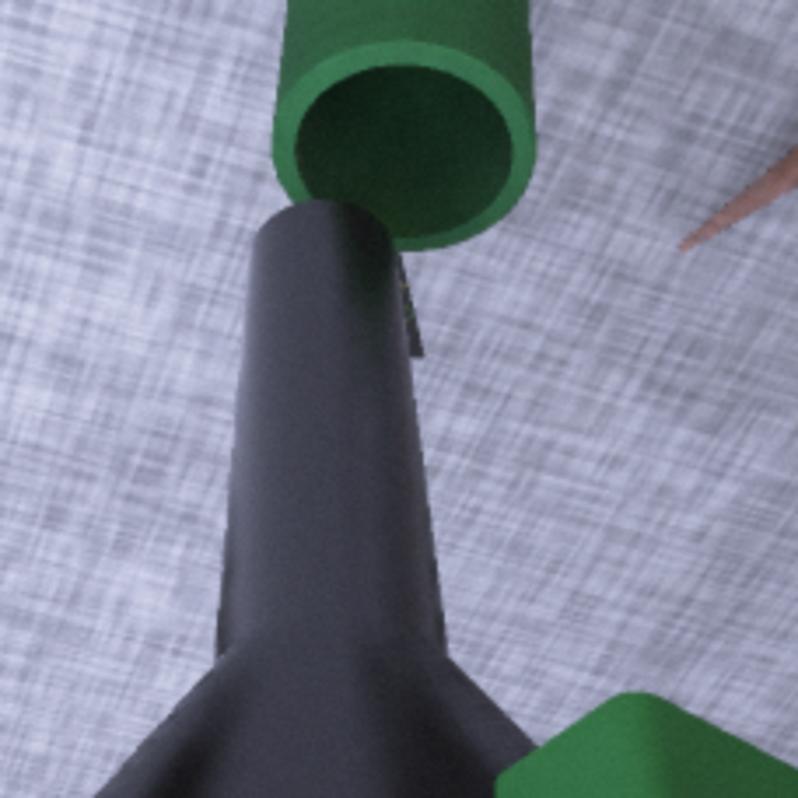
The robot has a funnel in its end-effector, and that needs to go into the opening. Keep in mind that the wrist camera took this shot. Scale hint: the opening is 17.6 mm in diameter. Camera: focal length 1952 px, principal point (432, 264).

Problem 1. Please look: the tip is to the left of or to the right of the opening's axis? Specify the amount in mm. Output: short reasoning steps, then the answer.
Tip at (322, 260), opening at (403, 154)
Gap along the axis ≈ 11.4 mm
Pushed straight in, it lands at (329, 169)
Its miss has a component of 72.9 px to the left
Scale that way ≈ 12.4 px/mm
Offset = 72.9 / 12.4 = 5.9 mm
=> 5.9 mm left
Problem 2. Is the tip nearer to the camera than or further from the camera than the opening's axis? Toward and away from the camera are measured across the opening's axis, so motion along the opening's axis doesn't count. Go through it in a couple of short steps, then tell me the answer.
Tip at (322, 260), opening at (403, 154)
Gap along the axis ≈ 11.4 mm
Pushed straight in, it lands at (329, 169)
Its miss has a component of 19.1 px further from the camera
Scale that way ≈ 9.79 px/mm
Offset = 19.1 / 9.79 = 2.0 mm
=> further
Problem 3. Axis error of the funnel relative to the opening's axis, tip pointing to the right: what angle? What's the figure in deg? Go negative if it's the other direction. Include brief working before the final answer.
Tip at (322, 260)
30 mm back along its center line: (328, 529)
If it were straight, that would be at (299, 562)
The difference has a component of 27.9 px to the right
At about 15.53 px/mm, that's 27.9 / 15.53 = 1.8 mm
Its tail end leans asin(1.8 / 30) = 3° that way, so its tip points to the left
=> -3
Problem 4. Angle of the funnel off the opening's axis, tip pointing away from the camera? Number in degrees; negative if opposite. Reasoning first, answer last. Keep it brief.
If it were straight, the funnel would be seen about 41° from end-on
It's seen about 35° from end-on
Its tail end leans 41 - 35 = 6° nearer to the camera, so its tip points further from the camera
=> 6
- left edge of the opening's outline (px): (294, 148)
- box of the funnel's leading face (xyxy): [249, 199, 396, 319]
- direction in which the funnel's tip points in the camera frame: [-0.06, -0.57, 0.82]
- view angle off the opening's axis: 38 deg
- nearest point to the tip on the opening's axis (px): (400, 245)
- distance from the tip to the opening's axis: 6.2 mm
